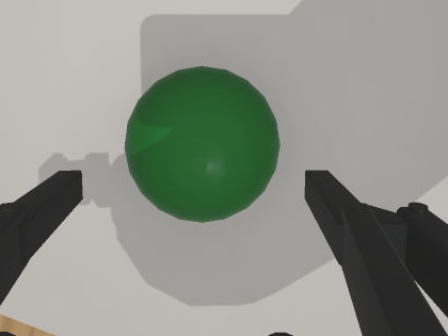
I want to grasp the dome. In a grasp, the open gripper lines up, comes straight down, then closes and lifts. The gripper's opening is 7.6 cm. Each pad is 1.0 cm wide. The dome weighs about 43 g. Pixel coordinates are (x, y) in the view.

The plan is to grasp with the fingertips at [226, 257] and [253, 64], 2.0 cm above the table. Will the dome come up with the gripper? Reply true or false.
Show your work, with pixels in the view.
Way in: clear.
The fingers overlap it by 1.1 cm from their tips.
They meet a corner or a slope.
That's too steep for friction to hold.
Answer: false
